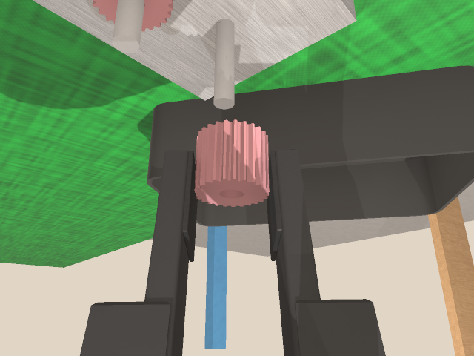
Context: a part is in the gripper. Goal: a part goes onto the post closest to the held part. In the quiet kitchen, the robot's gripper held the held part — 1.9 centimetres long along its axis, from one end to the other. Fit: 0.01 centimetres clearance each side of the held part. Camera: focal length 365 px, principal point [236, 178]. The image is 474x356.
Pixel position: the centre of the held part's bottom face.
[232, 139]

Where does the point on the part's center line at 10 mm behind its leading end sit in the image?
[232, 166]

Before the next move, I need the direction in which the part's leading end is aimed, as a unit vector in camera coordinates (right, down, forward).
[0.01, -0.91, 0.41]

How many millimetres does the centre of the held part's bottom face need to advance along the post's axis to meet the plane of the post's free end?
15.0 mm

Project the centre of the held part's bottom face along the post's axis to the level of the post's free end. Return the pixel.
[232, 100]

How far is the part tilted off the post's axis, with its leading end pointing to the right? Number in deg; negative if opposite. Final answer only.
+1

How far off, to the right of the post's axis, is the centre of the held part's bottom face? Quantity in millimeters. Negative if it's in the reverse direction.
+3.0

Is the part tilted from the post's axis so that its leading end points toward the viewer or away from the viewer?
away
